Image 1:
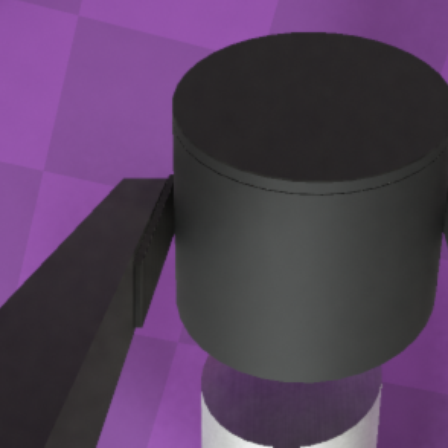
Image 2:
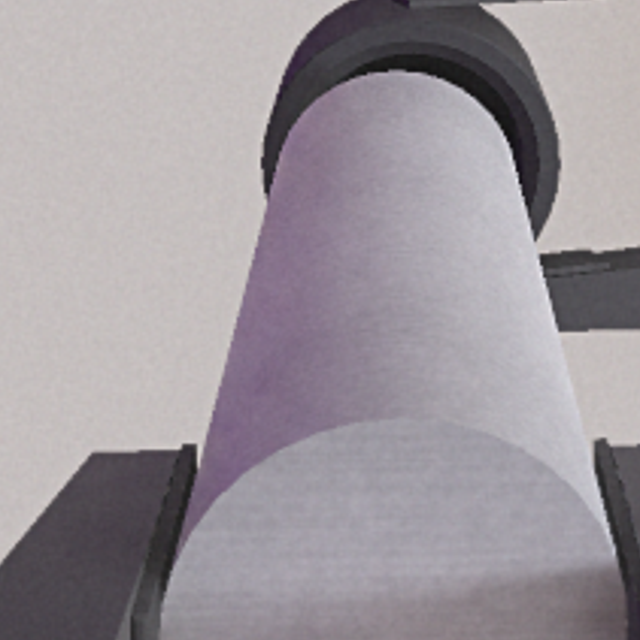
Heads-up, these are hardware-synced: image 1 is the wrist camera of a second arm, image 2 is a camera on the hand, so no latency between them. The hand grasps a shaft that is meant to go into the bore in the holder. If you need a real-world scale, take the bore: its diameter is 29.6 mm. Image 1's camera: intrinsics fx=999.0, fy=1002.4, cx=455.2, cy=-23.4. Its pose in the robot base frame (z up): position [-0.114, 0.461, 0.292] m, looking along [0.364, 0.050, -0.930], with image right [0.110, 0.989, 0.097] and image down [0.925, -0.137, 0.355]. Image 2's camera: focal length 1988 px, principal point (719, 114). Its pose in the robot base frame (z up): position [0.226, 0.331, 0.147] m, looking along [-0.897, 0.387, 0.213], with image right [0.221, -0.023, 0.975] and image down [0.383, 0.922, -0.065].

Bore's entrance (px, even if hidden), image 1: (308, 284)
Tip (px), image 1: (292, 373)
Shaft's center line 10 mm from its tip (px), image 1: (291, 418)
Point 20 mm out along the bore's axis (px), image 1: (303, 381)
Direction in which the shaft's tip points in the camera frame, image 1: [0.09, -0.91, -0.41]
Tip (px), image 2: (396, 187)
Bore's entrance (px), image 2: (412, 165)
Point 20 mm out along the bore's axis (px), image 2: (413, 200)
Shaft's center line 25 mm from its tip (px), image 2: (396, 240)
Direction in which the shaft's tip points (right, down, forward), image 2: [-0.16, -0.20, 0.97]
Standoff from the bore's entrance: 20.3 mm
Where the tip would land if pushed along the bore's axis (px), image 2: (396, 152)
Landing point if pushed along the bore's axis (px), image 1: (297, 275)

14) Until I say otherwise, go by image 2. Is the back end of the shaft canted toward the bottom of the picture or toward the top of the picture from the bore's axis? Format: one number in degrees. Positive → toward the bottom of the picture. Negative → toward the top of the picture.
0

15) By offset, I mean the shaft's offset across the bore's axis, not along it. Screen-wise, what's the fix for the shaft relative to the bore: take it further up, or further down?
Take it further down on the screen.

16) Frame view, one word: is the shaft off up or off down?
up
